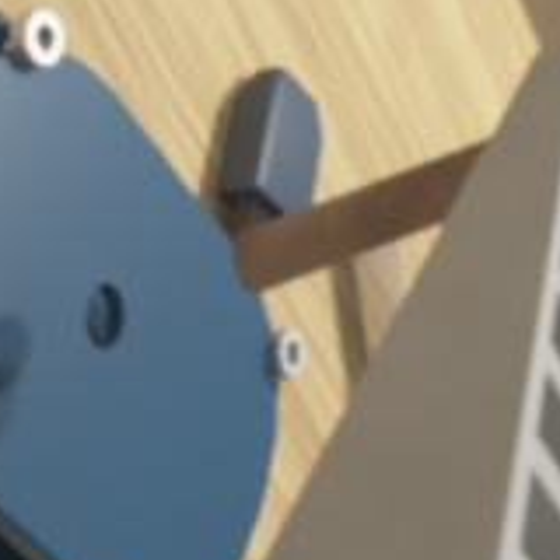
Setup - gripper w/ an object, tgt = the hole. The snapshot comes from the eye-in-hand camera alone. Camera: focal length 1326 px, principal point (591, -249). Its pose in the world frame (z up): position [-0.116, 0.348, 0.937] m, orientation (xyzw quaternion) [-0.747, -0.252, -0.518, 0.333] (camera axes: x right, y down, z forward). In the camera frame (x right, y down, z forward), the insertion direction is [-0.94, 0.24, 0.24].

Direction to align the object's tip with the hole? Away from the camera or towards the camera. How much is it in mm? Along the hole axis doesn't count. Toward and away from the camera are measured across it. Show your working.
Leading end at (244, 265), hole at (105, 316)
Gap along the axis ≈ 19.0 mm
Pushed straight in, it lands at (89, 290)
Its miss has a component of 15.8 px towards the camera
Scale that way ≈ 6.05 px/mm
Offset = 15.8 / 6.05 = 2.6 mm
Answer: Away, 2.6 mm

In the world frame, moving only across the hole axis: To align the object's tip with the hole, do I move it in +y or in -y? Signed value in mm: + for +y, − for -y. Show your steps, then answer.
Move down in the image ≈ 2.9 mm, along [0.52, -0.85, 0.00]
Move away from the camera ≈ 2.6 mm, along [0.85, 0.52, 0.00]
y: 2.9 × -0.85 + 2.6 × 0.52 = -1.1 mm
Answer: -1.1

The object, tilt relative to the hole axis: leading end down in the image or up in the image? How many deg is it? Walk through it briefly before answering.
Leading end at (244, 265)
20 mm back along its center line: (424, 196)
If it were straight, that would be at (420, 236)
The difference has a component of 40.3 px up in the image
At about 10.36 px/mm, that's 40.3 / 10.36 = 3.9 mm
Its back end leans asin(3.9 / 20) = 11° that way, so its leading end points down in the image
Answer: Down, 11°

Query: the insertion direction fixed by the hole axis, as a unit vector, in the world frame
[0.00, 0.00, -1.00]

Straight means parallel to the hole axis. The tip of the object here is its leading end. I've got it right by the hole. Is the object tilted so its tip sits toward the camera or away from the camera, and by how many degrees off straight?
Tip toward the camera, 10°

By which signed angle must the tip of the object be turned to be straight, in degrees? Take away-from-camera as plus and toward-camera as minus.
+10°

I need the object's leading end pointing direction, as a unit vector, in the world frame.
[-0.04, -0.25, -0.97]

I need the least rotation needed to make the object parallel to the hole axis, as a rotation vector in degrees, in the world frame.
[15, -2, 0]

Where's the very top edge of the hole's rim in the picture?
(104, 283)

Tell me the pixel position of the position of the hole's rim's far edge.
(124, 312)

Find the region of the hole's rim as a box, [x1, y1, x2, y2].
[85, 283, 124, 349]

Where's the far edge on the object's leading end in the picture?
(254, 264)

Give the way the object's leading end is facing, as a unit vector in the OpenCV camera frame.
[-0.93, 0.36, 0.02]

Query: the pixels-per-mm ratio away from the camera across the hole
6.0

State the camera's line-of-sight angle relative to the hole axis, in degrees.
53°

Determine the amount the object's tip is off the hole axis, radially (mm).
3.9 mm
